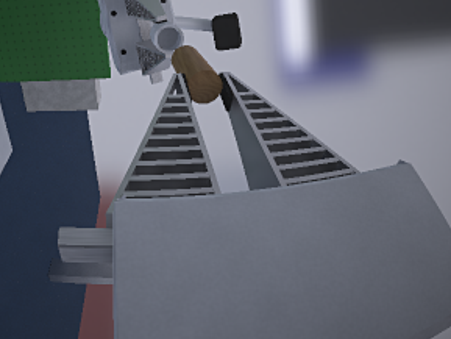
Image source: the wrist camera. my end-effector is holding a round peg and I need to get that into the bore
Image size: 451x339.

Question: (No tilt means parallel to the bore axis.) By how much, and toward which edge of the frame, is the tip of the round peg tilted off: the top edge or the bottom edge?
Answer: 4° toward the top edge
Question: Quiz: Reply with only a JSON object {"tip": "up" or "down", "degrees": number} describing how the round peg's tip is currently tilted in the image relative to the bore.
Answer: {"tip": "up", "degrees": 4}
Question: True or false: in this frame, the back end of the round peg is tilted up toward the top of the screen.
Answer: False
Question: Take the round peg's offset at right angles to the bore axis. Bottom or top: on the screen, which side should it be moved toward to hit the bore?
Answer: top
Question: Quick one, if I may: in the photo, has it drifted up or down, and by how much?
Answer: Down, 1.8 mm
